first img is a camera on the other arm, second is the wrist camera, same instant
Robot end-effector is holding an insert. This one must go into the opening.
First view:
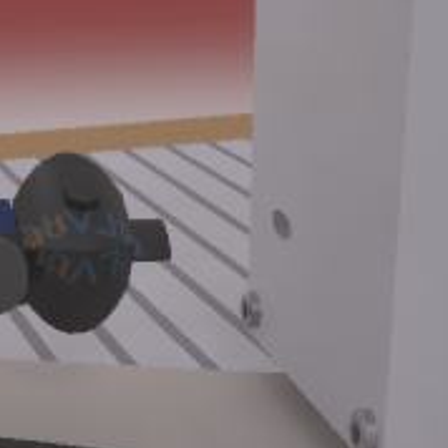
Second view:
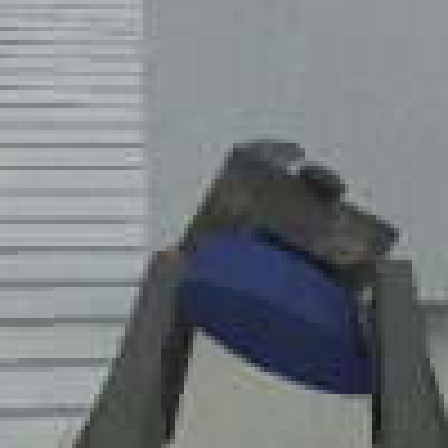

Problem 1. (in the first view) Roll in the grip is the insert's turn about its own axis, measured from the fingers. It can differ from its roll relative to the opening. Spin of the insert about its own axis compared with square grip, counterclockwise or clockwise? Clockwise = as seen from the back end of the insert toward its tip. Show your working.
Across its tip, its midline runs from (164, 246) to (167, 231)
Square in the fingers, that would run from (165, 249) to (166, 229)
So it's rolled about 27° clockwise
Answer: Clockwise
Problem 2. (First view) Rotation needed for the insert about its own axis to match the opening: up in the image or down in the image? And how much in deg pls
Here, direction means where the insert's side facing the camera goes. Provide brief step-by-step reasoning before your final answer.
Across its tip, its midline runs from (164, 246) to (167, 231)
Matched to the opening, that would run from (165, 249) to (166, 229)
So it's rolled about 28° down in the image
Answer: Up, 28°
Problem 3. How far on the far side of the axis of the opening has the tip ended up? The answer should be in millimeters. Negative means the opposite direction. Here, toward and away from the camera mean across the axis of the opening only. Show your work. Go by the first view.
The first view: tip at (165, 239), opening at (281, 224)
The second view: tip at (284, 206), opening at (270, 153)
Let g be the gap along the axis, d the offset away from the first view's camera, and s the offset downward in the first view
s ≈ 1.0 mm
In the first view it looks 18.6 mm out along the axis: 0.96 g + 0.28 d = 18.6
In the second view it looks 2.8 mm across the axis (right is positive): -0.93 d + 0.36 s = 2.8
Solving: g = 20.1 mm, d = -2.6 mm
Answer: -2.6
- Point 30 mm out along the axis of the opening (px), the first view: (103, 237)
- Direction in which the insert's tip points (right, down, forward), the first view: [0.99, -0.06, 0.11]
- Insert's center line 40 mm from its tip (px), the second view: (278, 333)
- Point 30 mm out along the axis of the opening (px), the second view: (260, 232)
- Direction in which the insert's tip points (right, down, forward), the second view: [-0.09, -0.31, 0.95]
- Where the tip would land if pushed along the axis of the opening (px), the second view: (289, 156)
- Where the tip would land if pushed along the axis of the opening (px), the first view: (286, 230)
